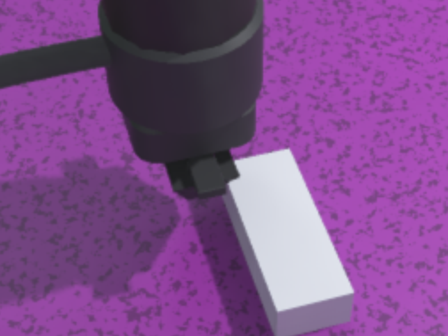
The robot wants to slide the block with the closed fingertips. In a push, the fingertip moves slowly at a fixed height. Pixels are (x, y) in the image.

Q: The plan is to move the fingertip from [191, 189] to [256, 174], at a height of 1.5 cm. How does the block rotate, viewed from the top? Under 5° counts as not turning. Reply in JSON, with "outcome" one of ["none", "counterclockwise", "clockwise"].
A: {"outcome": "clockwise"}
